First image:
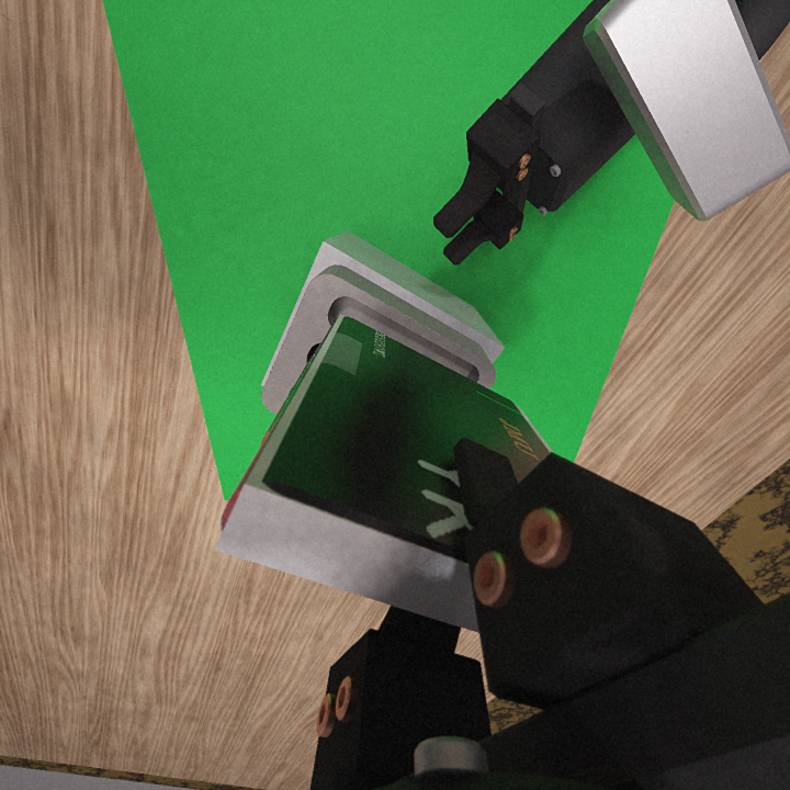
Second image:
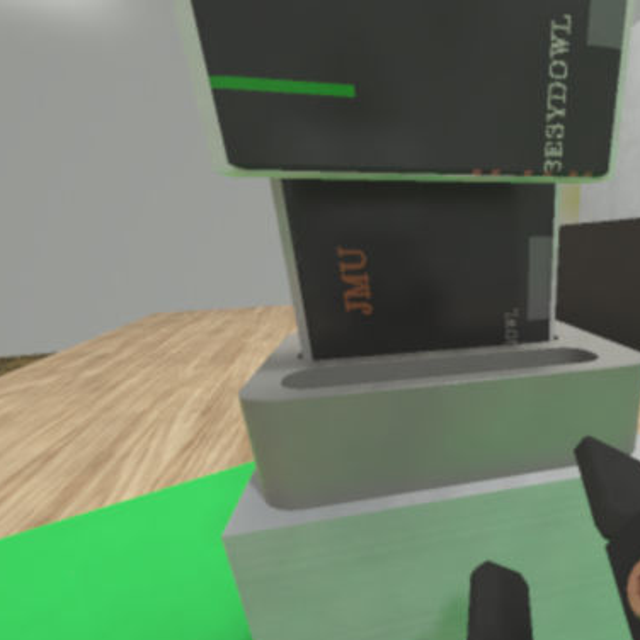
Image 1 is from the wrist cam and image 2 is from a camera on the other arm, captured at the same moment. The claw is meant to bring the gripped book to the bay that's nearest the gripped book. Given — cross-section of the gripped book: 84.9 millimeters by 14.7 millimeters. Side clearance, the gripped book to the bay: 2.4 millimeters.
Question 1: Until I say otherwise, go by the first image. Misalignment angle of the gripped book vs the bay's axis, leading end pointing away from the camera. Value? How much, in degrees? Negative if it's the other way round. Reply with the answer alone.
+3
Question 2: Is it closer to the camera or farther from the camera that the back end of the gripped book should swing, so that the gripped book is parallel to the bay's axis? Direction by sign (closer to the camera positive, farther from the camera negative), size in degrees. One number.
-3
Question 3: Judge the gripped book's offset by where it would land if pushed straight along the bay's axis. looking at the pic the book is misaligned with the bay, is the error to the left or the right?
to the right
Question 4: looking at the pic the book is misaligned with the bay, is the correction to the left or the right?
to the left
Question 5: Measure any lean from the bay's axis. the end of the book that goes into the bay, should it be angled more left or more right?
right
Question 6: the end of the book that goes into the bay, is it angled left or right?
left
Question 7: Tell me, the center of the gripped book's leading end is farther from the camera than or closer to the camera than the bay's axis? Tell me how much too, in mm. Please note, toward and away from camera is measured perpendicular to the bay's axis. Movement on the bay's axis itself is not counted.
Closer, 5 mm
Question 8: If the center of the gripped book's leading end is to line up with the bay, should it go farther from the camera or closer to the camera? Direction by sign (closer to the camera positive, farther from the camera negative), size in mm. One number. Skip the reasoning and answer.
-5
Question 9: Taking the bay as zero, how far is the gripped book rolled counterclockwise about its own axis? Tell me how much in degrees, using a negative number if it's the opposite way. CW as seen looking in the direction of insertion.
+1
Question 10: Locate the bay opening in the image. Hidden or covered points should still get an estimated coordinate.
(406, 348)
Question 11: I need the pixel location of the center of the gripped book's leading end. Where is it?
(426, 375)
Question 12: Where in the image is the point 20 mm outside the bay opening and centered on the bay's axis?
(407, 363)
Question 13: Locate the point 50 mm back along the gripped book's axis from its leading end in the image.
(446, 446)
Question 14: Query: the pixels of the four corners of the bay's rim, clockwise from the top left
(338, 290), (485, 371), (464, 398), (322, 323)
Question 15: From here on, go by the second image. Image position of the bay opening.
(451, 365)
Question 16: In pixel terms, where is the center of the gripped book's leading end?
(435, 178)
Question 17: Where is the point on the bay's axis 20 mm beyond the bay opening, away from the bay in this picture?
(447, 293)
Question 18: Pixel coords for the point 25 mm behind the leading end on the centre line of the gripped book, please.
(428, 34)
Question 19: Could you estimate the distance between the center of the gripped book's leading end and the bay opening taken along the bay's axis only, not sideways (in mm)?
46 mm
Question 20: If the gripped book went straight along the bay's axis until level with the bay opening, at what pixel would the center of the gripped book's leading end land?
(445, 374)
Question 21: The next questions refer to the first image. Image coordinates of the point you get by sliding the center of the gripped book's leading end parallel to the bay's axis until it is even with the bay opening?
(420, 337)
